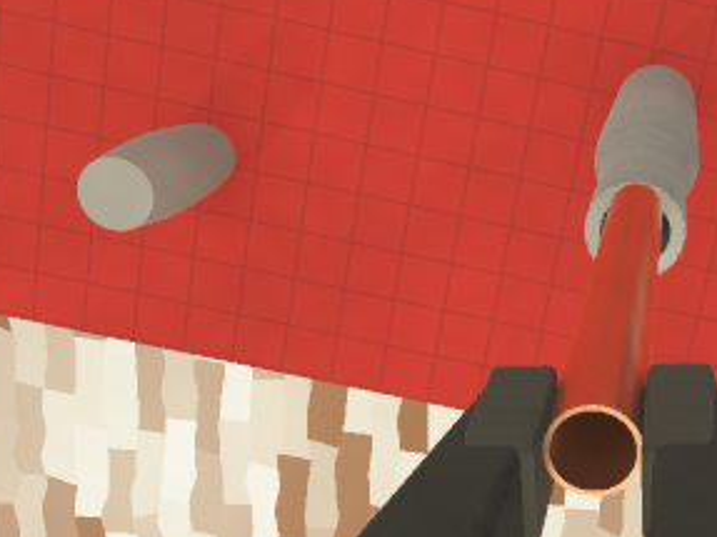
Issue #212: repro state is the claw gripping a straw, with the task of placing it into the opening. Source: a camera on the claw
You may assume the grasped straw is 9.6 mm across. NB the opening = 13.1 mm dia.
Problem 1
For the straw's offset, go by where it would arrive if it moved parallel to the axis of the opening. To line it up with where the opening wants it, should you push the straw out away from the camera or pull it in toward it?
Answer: Push out
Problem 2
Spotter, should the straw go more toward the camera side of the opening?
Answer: No
